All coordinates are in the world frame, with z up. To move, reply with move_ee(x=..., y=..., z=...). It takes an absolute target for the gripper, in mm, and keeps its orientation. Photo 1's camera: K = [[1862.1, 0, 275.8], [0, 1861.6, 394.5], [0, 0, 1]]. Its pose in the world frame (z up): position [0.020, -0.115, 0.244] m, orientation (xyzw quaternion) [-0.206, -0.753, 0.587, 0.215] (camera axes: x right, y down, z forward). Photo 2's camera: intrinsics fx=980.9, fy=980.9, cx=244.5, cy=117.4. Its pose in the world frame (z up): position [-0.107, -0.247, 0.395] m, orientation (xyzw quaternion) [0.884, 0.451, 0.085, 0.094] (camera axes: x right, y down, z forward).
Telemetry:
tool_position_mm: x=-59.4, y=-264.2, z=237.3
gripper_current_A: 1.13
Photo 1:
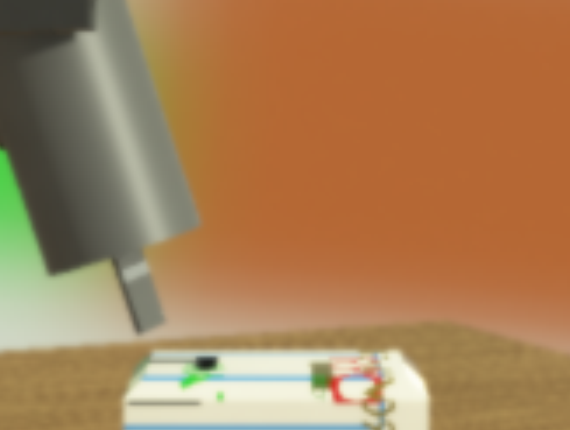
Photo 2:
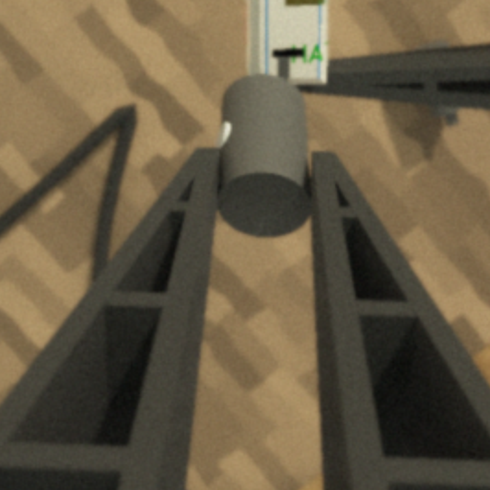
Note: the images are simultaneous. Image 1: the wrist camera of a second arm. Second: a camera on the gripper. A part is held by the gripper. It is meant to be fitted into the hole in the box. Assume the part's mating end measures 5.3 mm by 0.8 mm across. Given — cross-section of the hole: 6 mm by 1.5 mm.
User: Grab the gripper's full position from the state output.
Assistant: x=-59.4, y=-264.2, z=237.3
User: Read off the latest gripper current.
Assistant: 1.13 A
